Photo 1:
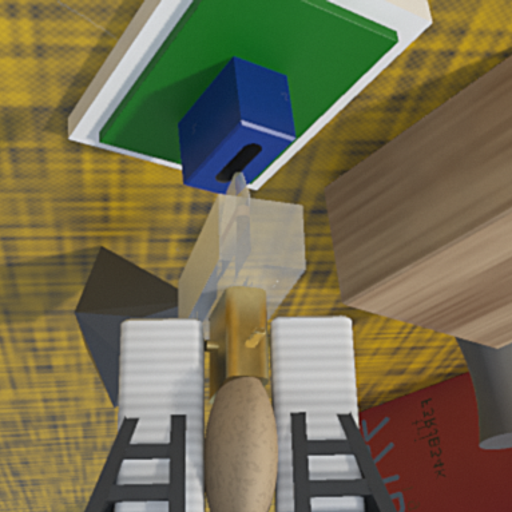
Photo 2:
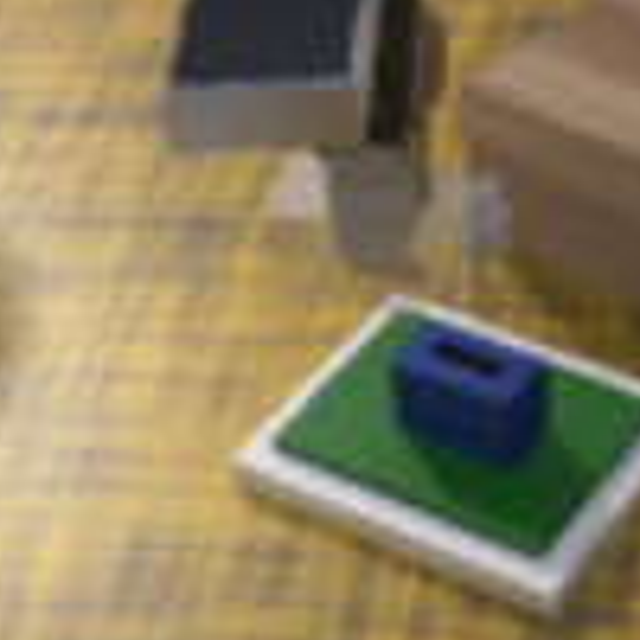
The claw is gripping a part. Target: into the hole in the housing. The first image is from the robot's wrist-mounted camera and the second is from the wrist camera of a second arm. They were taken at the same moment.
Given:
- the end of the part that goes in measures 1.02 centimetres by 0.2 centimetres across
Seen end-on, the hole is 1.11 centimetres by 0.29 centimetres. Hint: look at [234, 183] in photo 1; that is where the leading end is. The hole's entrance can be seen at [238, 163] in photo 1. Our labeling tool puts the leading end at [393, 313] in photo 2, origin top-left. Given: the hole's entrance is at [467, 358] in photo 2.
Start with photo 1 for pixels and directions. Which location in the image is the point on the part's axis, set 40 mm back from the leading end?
[239, 448]

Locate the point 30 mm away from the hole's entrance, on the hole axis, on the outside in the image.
[258, 335]

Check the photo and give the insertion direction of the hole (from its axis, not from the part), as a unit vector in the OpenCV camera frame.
[-0.11, -0.92, 0.37]

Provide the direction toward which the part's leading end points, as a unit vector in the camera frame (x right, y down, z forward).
[-0.03, -0.93, 0.36]

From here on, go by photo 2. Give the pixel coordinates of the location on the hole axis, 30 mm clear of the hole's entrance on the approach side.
[453, 169]

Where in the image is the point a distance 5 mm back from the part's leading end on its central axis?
[389, 284]

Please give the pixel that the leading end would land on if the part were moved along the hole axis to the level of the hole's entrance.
[399, 368]

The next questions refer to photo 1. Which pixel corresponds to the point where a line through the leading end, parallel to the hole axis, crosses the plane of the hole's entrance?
[228, 130]

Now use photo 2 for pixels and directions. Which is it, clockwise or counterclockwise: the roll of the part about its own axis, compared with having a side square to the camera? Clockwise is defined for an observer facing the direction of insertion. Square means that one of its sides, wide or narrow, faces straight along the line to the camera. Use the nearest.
clockwise

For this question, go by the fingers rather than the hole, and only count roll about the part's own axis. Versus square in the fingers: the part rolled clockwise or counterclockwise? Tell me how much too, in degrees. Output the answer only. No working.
clockwise, 15°

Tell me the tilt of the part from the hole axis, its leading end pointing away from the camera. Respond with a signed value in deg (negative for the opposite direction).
5

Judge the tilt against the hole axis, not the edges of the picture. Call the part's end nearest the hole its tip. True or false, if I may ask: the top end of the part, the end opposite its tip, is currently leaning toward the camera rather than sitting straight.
True

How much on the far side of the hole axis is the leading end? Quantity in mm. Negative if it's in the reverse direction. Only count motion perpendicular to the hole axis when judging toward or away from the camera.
-0.5

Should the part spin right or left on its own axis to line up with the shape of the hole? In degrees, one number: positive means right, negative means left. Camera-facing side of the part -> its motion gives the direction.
-17

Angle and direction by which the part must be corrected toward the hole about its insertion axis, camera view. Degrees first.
17° clockwise
